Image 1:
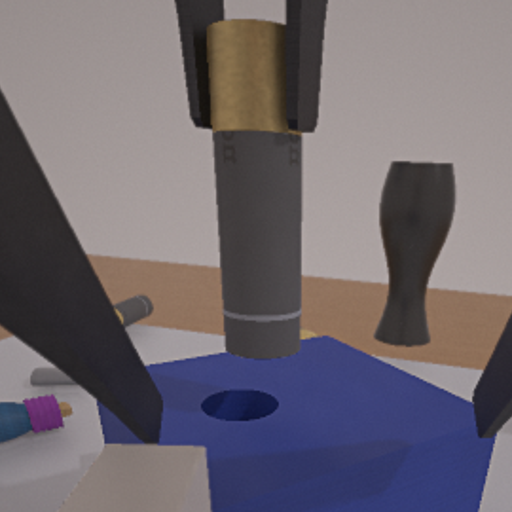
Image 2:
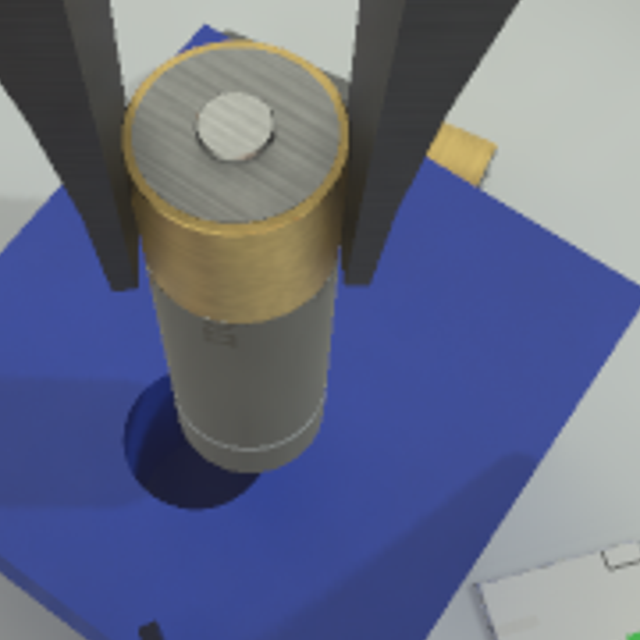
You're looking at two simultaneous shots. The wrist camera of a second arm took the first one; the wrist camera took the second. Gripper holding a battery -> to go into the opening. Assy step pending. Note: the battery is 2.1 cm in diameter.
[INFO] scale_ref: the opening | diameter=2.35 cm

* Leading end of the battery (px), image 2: (251,403)
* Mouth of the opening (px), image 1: (240,404)
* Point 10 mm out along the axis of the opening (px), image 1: (238,373)
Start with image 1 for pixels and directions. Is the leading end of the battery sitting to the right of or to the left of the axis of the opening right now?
Right
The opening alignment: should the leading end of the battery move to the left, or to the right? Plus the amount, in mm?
7 mm left
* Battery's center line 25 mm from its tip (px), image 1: (260,253)
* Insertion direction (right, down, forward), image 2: [0.00, 0.38, 0.92]
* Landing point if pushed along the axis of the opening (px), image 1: (264,410)
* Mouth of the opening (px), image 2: (197,437)
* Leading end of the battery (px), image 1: (263,348)
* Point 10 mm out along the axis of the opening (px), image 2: (194,417)
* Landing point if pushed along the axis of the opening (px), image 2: (251,441)
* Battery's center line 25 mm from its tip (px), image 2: (246,333)
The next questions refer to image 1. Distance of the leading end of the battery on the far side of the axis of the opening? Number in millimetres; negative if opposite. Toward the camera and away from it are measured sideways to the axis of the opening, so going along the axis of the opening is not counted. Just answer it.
-5
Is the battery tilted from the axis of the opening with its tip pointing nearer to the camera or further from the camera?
Nearer
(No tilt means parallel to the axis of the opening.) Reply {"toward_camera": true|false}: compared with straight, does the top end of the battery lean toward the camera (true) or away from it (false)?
{"toward_camera": false}
